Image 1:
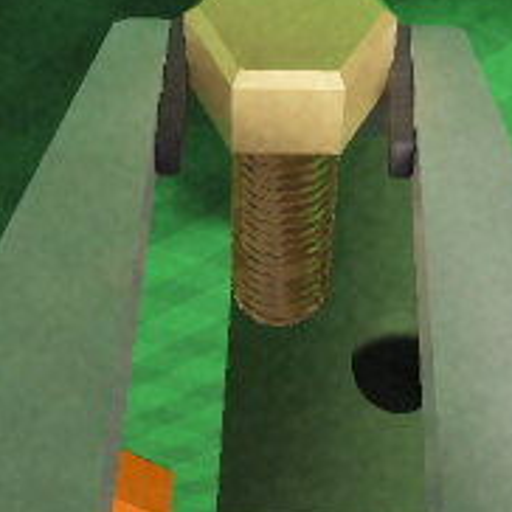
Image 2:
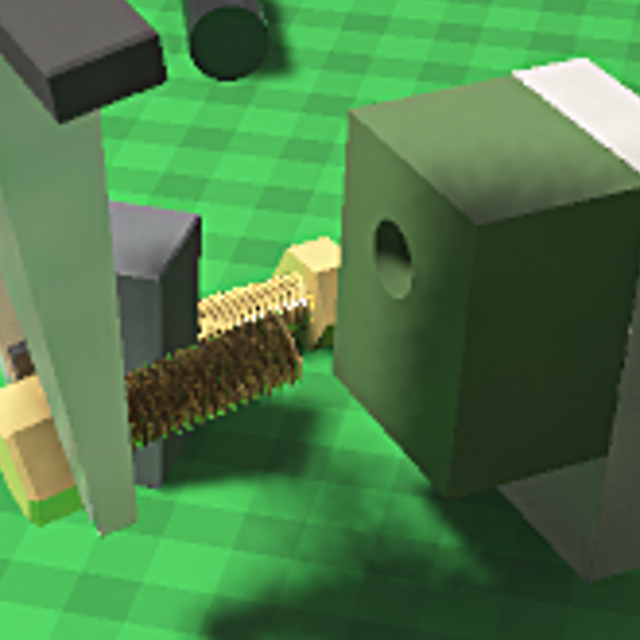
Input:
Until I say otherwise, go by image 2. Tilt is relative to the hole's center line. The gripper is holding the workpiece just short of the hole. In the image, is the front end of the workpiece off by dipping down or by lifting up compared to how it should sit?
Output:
up
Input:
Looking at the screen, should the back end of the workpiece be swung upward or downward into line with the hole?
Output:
upward
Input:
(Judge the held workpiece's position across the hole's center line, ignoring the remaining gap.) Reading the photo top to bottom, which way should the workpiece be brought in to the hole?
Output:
Toward the top
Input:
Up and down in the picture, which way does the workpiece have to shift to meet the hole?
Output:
Up
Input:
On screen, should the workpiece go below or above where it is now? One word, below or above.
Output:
above
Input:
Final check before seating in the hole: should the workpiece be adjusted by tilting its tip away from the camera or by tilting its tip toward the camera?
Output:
It should be adjusted by tilting its tip 7° away from the camera.
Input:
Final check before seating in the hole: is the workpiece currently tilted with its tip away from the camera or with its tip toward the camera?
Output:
It is tilted with its tip 7° toward the camera.
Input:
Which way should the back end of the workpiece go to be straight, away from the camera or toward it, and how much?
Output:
Toward the camera, 7 degrees.
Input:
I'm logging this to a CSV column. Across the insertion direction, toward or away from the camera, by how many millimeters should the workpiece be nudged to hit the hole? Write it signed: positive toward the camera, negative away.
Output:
-14
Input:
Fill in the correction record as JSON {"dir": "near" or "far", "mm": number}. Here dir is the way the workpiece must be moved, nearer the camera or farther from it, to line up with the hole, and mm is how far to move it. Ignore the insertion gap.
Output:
{"dir": "far", "mm": 14}
